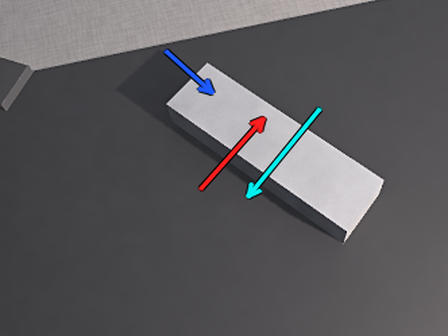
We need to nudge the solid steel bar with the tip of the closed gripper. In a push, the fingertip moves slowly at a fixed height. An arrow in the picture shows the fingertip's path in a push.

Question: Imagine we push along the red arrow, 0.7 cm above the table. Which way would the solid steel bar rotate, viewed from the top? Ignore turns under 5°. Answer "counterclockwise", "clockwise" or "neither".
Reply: clockwise
